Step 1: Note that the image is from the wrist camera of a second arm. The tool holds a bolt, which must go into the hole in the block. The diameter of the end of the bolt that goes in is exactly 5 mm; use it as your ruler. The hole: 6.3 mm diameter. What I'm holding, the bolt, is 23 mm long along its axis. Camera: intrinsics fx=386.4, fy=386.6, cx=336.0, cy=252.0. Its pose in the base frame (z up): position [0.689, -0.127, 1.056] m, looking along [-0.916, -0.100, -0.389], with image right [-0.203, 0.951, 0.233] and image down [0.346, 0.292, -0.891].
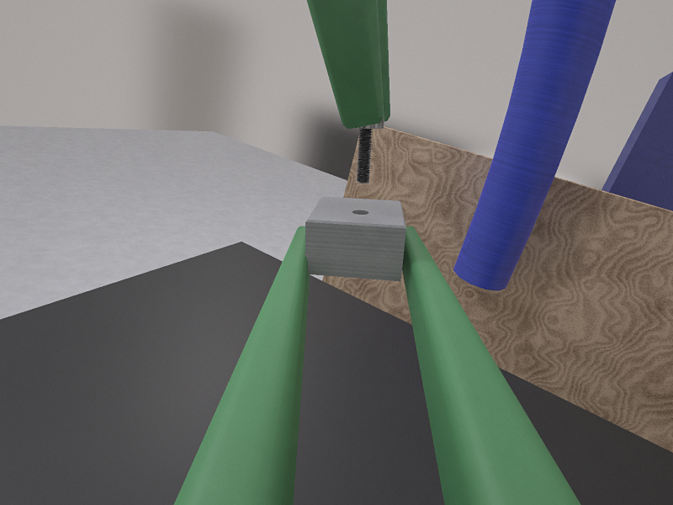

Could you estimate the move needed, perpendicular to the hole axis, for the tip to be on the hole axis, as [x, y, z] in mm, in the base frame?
[-0.2, -0.1, 0.0]

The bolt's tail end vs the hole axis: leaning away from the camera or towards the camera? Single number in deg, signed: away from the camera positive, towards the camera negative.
0

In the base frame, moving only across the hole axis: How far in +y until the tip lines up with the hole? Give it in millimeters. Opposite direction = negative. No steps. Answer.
0

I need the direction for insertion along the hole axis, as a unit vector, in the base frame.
[0.00, 0.20, -0.98]

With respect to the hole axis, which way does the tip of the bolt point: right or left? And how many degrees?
0°

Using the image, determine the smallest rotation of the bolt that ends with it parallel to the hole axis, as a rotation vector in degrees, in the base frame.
[0, 0, 0]
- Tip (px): (362, 182)
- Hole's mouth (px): (360, 212)
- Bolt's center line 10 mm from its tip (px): (364, 153)
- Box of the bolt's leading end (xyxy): [355, 180, 369, 183]
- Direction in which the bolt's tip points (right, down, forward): [-0.03, 0.93, 0.37]
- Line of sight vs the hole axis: 75°
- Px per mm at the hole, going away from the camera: 0.7
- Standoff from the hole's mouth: 11 mm
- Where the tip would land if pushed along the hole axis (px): (360, 212)
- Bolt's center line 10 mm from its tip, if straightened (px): (364, 153)
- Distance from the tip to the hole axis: 0 mm
